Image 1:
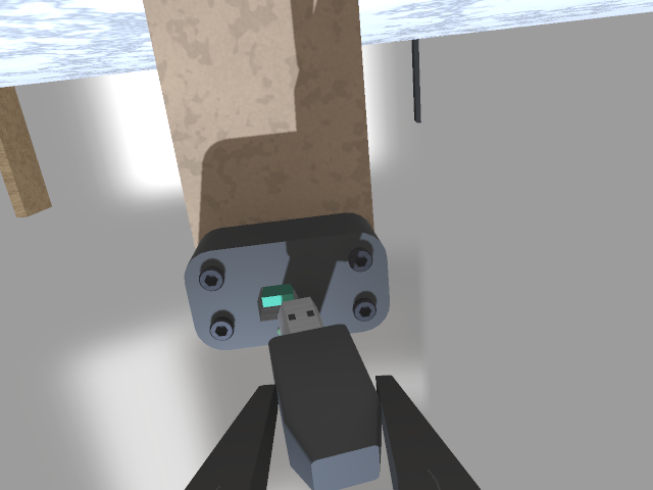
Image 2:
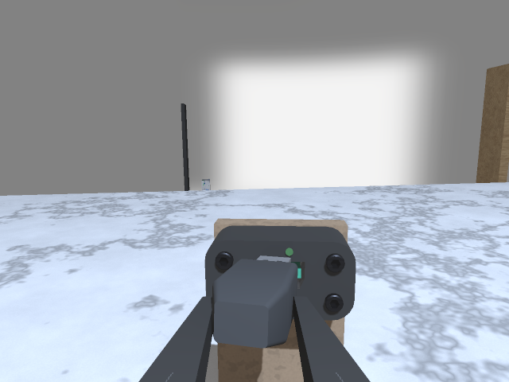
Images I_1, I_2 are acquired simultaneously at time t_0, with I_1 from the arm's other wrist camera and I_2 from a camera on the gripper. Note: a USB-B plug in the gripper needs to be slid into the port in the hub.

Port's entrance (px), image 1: (278, 302)
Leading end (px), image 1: (297, 313)
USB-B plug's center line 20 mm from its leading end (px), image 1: (319, 384)
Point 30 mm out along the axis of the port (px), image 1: (276, 397)
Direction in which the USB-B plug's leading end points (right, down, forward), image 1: [-0.23, -0.44, 0.87]
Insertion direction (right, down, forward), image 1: [-0.09, -0.33, 0.94]
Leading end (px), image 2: (275, 270)
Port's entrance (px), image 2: (289, 275)
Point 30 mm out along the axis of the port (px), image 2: (291, 340)
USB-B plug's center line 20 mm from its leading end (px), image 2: (260, 293)
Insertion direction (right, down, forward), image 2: [0.08, -0.17, 0.98]
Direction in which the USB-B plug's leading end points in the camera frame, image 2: [0.21, -0.02, 0.98]
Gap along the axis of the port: 2.0 mm
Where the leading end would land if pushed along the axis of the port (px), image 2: (275, 267)
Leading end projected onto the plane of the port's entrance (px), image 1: (297, 309)

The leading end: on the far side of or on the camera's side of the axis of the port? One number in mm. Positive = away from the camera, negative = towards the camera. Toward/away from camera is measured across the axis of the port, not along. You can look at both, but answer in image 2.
-2.1

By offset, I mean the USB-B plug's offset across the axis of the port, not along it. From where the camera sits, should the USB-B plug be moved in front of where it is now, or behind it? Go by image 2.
behind

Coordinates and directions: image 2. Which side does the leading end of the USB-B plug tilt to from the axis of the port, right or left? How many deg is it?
8° right

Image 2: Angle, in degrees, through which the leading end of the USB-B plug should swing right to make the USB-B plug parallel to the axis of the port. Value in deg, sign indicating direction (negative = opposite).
-8

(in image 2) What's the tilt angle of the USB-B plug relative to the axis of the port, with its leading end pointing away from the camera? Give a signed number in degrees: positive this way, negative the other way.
8
